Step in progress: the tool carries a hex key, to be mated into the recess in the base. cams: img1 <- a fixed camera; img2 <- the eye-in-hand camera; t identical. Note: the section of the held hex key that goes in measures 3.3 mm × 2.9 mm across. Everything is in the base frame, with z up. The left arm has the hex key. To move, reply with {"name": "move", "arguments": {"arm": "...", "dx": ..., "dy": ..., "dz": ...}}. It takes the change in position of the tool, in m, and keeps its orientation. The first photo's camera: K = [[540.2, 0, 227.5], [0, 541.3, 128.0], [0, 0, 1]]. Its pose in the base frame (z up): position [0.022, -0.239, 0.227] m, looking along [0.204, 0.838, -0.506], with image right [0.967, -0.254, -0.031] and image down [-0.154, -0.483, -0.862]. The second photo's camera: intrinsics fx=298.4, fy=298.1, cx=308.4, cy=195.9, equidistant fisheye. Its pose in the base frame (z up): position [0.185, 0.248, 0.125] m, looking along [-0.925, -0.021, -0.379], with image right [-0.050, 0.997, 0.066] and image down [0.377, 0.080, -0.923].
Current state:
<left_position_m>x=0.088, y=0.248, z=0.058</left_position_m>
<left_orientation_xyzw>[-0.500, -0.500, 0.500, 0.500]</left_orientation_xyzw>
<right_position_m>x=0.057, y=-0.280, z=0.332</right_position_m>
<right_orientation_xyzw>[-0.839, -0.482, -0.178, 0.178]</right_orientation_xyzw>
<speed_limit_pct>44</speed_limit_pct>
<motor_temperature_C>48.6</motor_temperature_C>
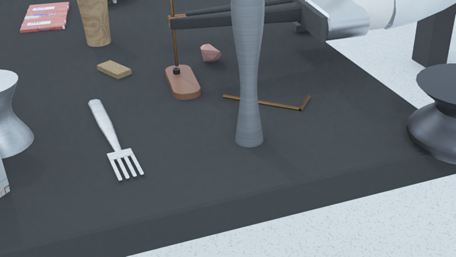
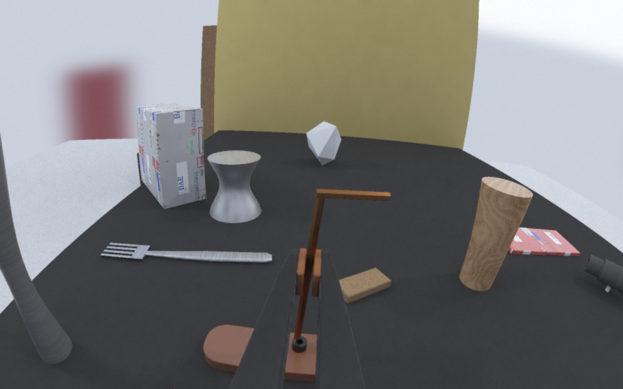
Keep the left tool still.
{"name": "move", "arguments": {"arm": "left", "dx": 0.000, "dy": 0.000, "dz": 0.000}}

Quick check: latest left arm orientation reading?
[-0.500, -0.500, 0.500, 0.500]
